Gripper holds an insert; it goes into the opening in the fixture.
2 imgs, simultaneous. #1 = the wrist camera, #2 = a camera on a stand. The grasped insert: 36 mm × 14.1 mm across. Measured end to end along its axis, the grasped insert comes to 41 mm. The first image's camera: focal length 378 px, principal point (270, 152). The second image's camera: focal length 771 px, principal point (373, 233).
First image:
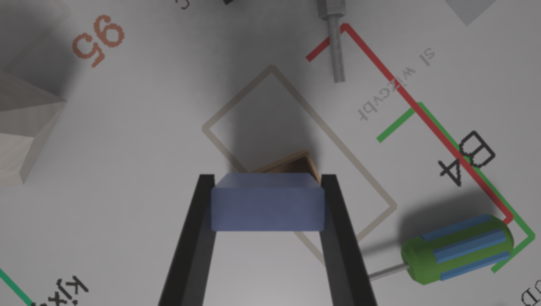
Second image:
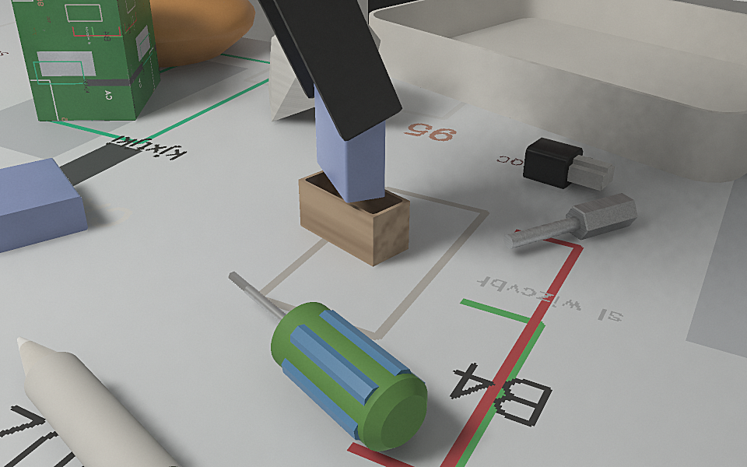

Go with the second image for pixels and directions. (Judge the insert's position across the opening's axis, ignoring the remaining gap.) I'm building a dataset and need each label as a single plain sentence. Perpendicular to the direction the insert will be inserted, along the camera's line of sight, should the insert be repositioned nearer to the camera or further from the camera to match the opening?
It should be repositioned nearer to the camera.
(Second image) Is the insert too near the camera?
No
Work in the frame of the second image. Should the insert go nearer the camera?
Yes
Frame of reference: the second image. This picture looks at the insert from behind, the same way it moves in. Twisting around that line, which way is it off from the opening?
Clockwise.
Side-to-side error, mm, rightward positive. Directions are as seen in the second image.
-1 mm
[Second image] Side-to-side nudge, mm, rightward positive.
1 mm
